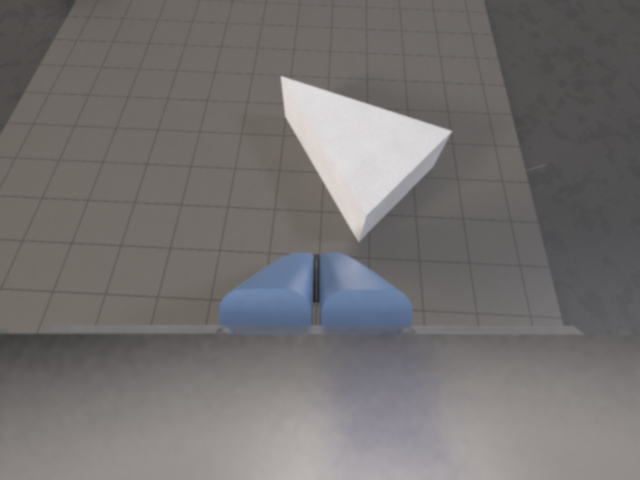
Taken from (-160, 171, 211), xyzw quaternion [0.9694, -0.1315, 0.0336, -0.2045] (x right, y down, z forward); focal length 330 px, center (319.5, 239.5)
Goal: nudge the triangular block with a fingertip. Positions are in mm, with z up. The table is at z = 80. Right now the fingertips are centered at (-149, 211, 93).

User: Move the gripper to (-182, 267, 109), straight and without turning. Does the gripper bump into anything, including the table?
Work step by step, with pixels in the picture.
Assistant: Path of the gripper's tip: (316, 263) to (197, 141)
Height above the table: 13 mm to 29 mm
Nothing is in the way.
Answer: No

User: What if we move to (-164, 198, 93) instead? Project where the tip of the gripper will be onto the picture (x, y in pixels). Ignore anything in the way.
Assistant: (284, 307)

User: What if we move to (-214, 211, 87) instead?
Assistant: (146, 313)

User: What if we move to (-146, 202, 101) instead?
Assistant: (330, 279)
